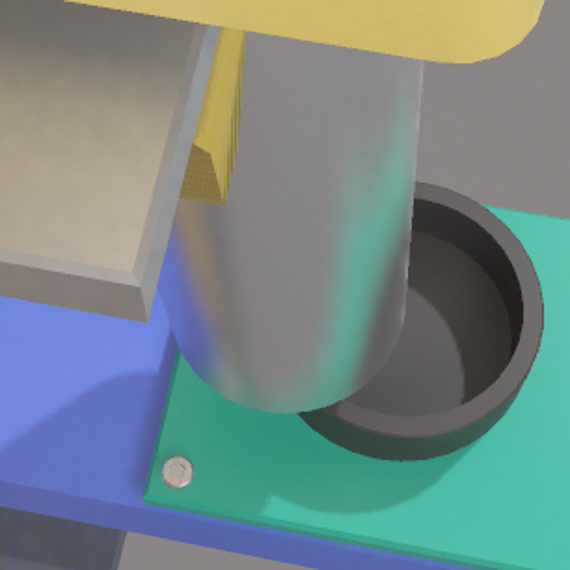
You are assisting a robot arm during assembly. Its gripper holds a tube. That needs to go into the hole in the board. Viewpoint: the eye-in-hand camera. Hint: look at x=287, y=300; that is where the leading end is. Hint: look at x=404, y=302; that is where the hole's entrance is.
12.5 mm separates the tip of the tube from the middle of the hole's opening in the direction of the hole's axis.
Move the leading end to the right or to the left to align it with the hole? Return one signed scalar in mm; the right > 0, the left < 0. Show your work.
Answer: Leading end at x=287, y=300, hole at x=404, y=302
Gap along the axis ≈ 12.5 mm
Pushed straight in, it lands at x=286, y=327
Its miss has a component of 113.6 px to the left
Scale that way ≈ 5.62 px/mm
Offset = 113.6 / 5.62 = 20.2 mm
=> 20.2

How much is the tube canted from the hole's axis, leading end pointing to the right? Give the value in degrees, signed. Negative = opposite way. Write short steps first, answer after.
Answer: Leading end at x=287, y=300
50 mm back along its center line: x=268, y=154
If it were straight, that would be at x=290, y=157
The difference has a component of 21.9 px to the left
At about 7.38 px/mm, that's 21.9 / 7.38 = 3.0 mm
Its tail end leans asin(3.0 / 50) = 3° that way, so its leading end points to the right
=> 3

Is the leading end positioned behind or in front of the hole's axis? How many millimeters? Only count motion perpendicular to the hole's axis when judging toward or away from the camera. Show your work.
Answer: Leading end at x=287, y=300, hole at x=404, y=302
Gap along the axis ≈ 12.5 mm
Pushed straight in, it lands at x=286, y=327
Its miss has a component of 40.1 px toward the viewer
Scale that way ≈ 5.19 px/mm
Offset = 40.1 / 5.19 = 7.7 mm
=> in front, 7.7 mm
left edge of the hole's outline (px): x=286, y=287
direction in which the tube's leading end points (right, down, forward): [0.07, 0.44, 0.90]
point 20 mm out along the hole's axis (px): x=414, y=255
